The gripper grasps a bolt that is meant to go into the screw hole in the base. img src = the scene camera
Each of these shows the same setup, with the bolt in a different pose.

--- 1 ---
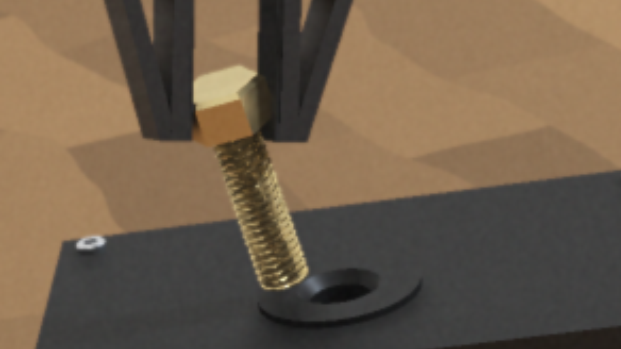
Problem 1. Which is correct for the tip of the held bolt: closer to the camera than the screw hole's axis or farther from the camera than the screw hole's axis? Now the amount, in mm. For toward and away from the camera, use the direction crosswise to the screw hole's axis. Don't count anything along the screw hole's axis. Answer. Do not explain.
1.2 mm farther

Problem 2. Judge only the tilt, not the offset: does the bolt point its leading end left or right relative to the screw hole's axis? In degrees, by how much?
9° right

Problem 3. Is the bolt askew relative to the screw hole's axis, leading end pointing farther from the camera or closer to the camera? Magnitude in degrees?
1° farther

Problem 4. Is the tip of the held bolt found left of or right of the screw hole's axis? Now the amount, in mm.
8.1 mm left
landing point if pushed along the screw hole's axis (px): (287, 291)
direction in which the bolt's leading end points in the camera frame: [0.31, 0.85, 0.43]

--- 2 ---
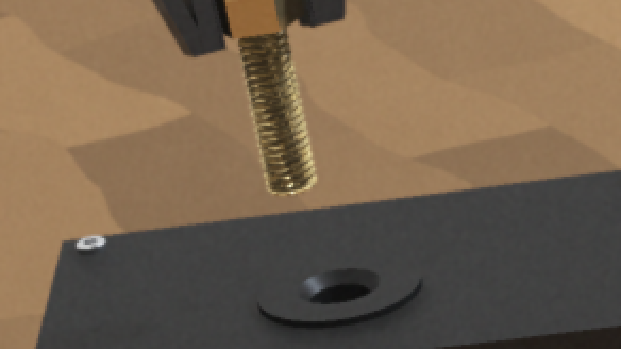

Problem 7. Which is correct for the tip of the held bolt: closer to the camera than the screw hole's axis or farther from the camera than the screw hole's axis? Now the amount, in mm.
1.4 mm closer

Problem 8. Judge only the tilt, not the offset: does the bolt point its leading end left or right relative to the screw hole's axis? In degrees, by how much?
2° right

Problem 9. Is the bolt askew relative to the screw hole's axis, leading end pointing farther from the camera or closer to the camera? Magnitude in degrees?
0°

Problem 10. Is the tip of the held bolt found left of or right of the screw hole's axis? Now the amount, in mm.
4.6 mm left
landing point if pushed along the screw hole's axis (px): (310, 294)
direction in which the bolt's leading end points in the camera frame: [0.19, 0.89, 0.42]

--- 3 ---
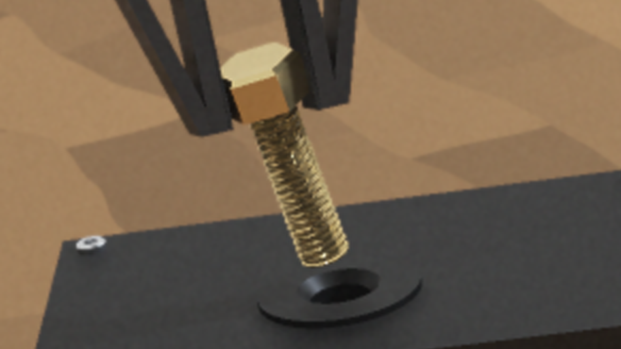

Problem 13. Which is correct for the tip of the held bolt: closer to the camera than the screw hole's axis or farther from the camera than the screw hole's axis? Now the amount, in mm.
1.2 mm farther

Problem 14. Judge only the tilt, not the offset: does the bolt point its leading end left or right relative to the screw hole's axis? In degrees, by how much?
10° right

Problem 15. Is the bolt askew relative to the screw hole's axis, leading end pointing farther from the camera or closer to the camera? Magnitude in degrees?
2° farther

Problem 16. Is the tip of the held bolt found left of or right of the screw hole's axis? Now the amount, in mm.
1.3 mm left
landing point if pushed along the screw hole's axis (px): (330, 284)
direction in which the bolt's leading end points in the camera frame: [0.33, 0.84, 0.42]

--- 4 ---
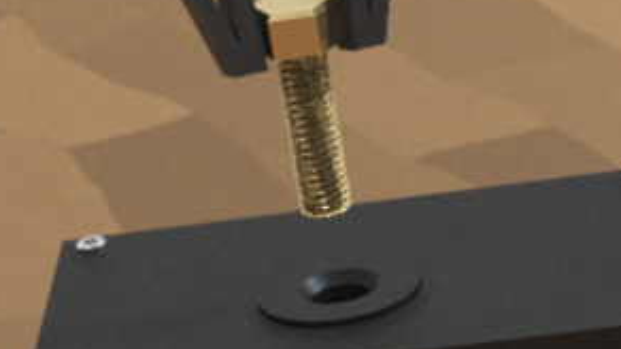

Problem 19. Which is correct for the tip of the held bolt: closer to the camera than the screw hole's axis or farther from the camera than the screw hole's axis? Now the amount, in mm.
0.0 mm

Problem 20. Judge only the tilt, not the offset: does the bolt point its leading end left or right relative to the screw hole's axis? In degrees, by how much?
0°

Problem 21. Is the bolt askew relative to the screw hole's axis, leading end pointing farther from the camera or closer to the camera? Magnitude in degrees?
0°

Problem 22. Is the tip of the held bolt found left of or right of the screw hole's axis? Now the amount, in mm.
0.0 mm
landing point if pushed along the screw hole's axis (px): (338, 286)
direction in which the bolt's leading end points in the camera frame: [0.16, 0.90, 0.41]

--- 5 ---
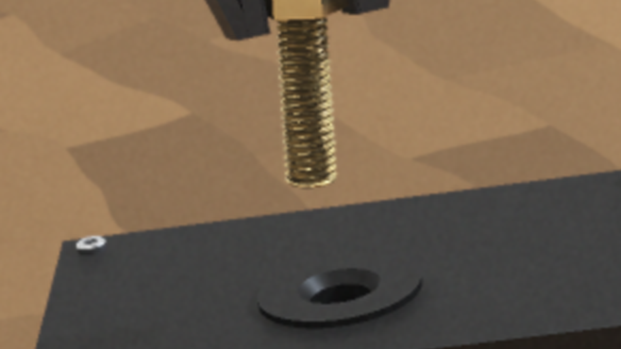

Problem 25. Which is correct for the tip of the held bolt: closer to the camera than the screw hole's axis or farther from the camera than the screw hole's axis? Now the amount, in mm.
3.8 mm closer

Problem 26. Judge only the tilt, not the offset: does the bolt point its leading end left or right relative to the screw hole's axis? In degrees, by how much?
6° left

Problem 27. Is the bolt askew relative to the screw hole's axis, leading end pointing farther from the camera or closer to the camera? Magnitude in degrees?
3° closer

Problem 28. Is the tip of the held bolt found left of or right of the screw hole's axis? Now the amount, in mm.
1.6 mm left
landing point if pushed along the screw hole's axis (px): (330, 297)
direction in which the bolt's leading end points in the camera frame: [0.07, 0.93, 0.37]

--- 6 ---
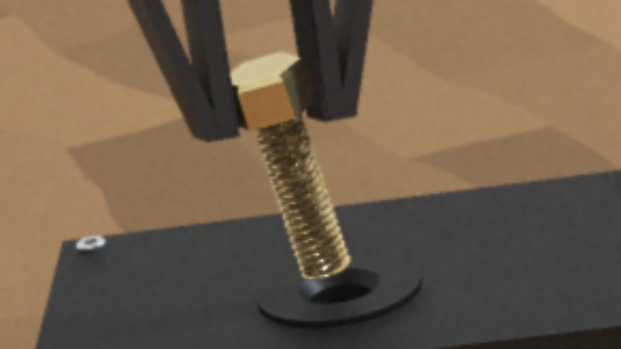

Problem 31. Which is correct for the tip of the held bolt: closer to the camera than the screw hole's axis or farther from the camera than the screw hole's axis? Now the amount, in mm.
1.0 mm closer

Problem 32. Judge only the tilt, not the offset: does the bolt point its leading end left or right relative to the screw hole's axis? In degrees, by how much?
8° right

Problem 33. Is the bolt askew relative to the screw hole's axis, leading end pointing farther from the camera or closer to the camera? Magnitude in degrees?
2° closer

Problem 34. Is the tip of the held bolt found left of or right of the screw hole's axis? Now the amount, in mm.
1.5 mm left
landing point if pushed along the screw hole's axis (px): (329, 290)
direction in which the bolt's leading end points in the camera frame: [0.30, 0.87, 0.38]

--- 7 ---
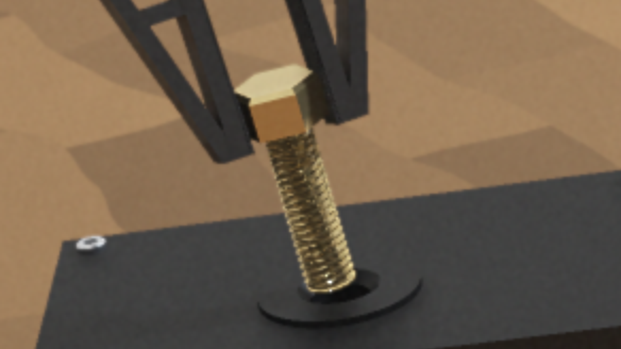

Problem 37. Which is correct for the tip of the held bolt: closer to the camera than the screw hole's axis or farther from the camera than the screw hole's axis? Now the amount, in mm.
1.6 mm closer

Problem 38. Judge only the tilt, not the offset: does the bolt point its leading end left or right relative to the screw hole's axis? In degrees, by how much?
7° right

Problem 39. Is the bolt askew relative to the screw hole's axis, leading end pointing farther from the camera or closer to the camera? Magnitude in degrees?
1° closer

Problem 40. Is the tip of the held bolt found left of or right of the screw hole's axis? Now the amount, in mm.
1.0 mm left
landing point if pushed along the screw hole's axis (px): (333, 290)
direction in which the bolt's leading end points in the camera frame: [0.27, 0.88, 0.39]

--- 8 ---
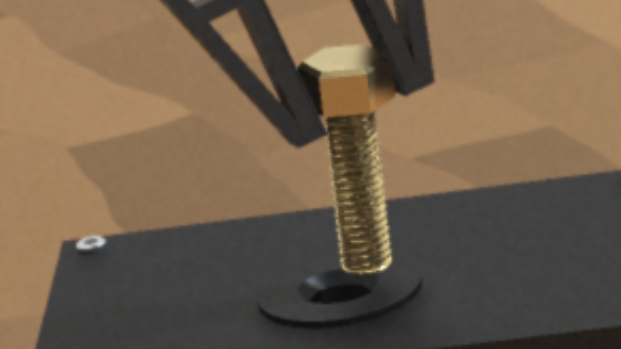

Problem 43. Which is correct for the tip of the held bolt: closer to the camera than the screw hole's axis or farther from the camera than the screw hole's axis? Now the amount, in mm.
0.2 mm farther

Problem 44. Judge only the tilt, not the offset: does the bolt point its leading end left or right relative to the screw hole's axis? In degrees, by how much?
2° left

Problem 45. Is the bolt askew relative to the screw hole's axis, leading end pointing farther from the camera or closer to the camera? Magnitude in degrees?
0°

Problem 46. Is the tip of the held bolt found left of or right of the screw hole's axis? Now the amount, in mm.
4.8 mm right
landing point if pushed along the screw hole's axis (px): (369, 280)
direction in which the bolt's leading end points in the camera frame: [0.12, 0.91, 0.41]
